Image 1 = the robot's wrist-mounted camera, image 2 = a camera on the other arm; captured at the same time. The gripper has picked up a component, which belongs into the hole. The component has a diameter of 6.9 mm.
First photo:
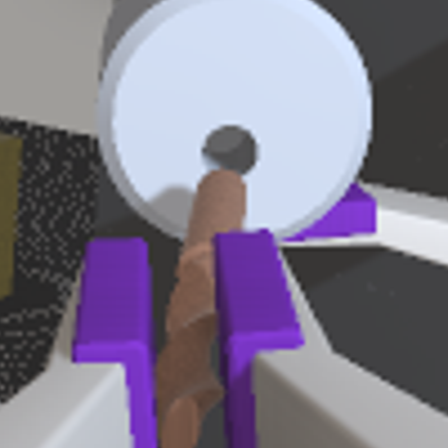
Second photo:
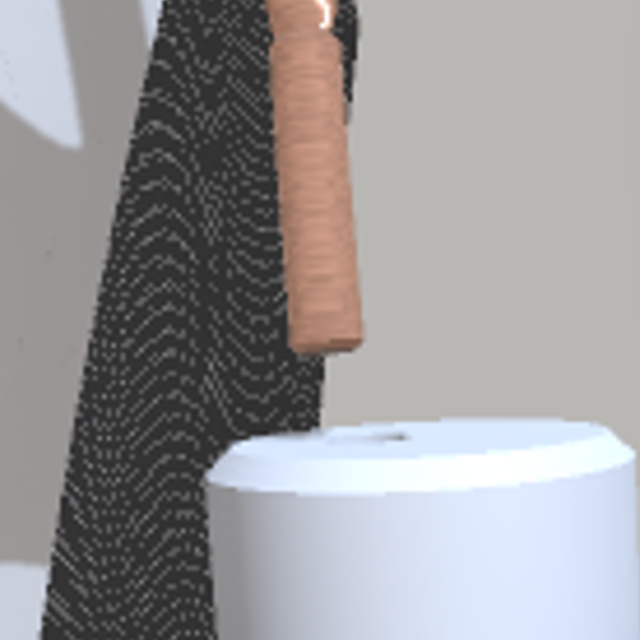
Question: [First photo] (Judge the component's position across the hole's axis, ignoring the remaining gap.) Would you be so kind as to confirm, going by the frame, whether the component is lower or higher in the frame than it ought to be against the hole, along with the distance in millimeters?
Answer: Lower, 3.5 mm
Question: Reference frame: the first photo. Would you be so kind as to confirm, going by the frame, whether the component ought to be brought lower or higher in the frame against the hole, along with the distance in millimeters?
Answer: Higher, 3.5 mm
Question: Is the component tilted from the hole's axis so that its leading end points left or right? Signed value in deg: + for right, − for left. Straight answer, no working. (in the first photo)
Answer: 7
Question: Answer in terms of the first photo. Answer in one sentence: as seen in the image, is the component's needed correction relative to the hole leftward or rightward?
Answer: Its needed correction is rightward.
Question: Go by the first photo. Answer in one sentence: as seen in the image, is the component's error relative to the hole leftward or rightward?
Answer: Its error is leftward.
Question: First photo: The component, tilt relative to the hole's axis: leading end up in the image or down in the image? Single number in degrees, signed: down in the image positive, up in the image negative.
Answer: -3
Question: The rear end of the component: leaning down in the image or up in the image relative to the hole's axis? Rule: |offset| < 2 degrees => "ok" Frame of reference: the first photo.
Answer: down
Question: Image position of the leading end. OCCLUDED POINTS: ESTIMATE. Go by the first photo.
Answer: (221, 191)
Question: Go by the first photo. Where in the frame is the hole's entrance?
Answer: (230, 152)
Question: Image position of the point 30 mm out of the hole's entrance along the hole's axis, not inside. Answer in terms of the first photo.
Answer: (251, 210)
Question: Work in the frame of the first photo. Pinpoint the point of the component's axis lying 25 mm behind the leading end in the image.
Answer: (210, 257)
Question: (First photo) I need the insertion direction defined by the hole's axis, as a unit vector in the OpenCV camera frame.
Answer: [-0.08, -0.04, 1.00]
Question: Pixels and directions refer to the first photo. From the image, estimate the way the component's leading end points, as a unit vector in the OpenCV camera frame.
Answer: [0.05, -0.09, 0.99]
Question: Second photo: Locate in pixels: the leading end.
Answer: (328, 351)
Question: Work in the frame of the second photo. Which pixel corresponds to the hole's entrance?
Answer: (369, 438)
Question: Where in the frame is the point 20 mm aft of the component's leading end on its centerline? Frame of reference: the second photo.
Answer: (311, 143)
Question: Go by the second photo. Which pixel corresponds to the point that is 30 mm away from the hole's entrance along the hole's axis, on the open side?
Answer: (354, 112)
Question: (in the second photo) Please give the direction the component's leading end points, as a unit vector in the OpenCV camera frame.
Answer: [0.10, 0.99, -0.09]
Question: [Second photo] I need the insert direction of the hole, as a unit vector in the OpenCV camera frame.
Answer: [0.05, 1.00, 0.04]
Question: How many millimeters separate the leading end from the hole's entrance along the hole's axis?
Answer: 8.1 mm
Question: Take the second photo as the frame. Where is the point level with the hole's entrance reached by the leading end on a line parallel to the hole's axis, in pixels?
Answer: (332, 438)
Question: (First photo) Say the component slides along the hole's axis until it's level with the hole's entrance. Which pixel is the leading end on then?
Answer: (217, 177)
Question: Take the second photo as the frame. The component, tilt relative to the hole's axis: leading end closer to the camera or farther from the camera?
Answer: closer
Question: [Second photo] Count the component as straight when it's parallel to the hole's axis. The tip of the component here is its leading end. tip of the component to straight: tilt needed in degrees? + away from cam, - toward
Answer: +8°
